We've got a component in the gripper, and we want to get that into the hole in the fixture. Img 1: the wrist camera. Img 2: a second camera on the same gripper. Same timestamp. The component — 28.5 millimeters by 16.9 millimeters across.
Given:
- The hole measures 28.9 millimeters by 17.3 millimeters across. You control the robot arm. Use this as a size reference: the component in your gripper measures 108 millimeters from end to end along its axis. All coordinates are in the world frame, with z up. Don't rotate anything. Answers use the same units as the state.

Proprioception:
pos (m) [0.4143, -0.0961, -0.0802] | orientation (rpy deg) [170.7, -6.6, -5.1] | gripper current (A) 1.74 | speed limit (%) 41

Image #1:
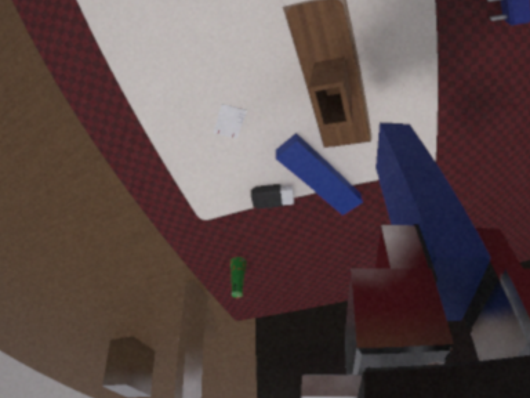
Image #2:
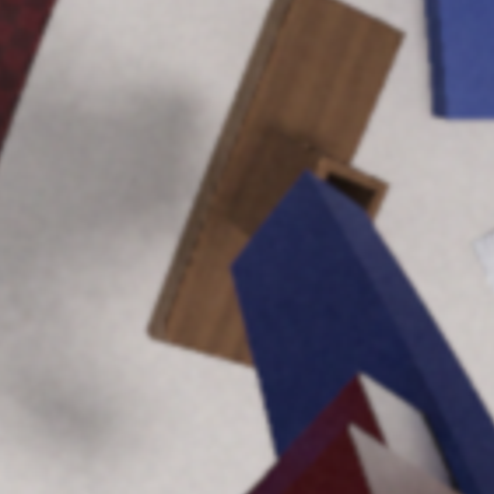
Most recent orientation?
[170.7, -6.6, -5.1]
